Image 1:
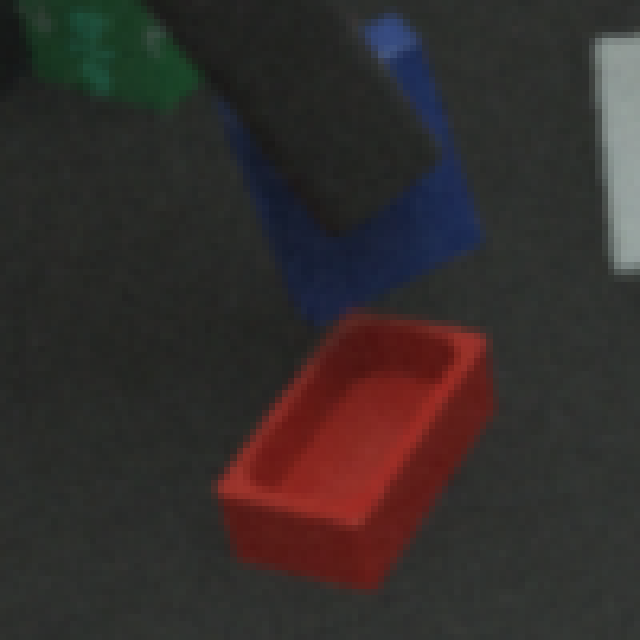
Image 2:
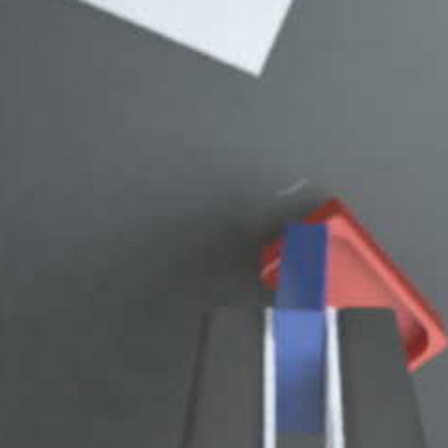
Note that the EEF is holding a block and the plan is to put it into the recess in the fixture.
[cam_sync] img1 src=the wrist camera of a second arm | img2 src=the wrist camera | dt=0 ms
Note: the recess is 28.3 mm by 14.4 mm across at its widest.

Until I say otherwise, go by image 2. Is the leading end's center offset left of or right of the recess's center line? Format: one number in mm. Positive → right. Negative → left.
-7

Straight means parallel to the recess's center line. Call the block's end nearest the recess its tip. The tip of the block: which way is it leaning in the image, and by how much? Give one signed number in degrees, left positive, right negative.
-5°

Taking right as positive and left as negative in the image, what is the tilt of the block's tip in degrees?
5°

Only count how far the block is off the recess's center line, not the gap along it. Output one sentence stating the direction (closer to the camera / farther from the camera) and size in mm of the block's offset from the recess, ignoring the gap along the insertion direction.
The block is 10 mm closer to the camera.

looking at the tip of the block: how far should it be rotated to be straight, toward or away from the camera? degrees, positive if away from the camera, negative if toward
+7°

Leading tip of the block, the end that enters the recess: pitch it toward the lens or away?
Away

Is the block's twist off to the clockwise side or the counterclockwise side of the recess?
clockwise

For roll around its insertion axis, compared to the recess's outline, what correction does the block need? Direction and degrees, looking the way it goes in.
Counterclockwise 39°
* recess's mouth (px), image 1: [353, 409]
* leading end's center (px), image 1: [388, 271]
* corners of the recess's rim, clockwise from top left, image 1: [354, 317], [470, 340], [353, 510], [231, 483]
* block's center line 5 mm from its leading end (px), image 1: [375, 235]
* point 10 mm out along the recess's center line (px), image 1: [339, 338]
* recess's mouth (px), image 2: [355, 310]
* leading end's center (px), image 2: [307, 280]
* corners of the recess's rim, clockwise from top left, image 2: [271, 276], [337, 225], [439, 342], [373, 390]
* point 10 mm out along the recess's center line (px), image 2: [360, 334]
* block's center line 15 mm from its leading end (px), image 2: [302, 329]
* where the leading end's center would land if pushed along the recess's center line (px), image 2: [306, 260]
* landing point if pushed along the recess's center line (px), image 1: [399, 336]
